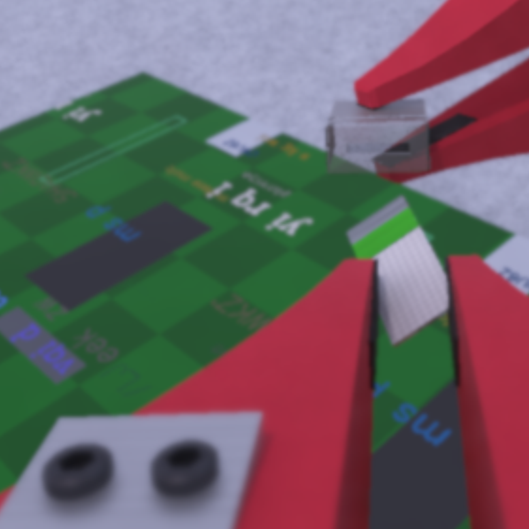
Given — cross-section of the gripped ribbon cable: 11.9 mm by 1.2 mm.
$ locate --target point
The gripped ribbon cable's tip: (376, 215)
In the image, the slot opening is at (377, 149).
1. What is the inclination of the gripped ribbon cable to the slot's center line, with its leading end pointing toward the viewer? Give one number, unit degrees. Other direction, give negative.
12
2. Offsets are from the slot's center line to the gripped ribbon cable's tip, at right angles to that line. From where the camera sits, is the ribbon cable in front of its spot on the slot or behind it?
behind
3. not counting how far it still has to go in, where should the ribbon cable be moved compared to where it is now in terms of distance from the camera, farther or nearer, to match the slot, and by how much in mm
nearer, 4.5 mm
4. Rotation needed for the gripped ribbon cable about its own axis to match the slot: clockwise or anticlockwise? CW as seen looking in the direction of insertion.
Clockwise
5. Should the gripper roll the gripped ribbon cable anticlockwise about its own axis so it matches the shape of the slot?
No
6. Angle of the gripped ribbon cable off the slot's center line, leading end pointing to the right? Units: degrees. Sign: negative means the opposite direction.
-17
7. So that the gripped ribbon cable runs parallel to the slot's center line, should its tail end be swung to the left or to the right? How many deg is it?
17 deg left
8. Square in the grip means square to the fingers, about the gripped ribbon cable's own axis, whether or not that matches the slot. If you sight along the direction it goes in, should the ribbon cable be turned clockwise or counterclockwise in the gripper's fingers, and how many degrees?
Clockwise, 29 degrees
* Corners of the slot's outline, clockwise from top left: (347, 145), (408, 143), (408, 152), (347, 154)
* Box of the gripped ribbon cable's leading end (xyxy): [346, 195, 405, 236]
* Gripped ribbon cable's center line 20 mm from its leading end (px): (407, 283)
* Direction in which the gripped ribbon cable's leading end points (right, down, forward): [-0.28, -0.44, 0.85]
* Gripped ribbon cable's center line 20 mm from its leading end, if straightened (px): (372, 261)
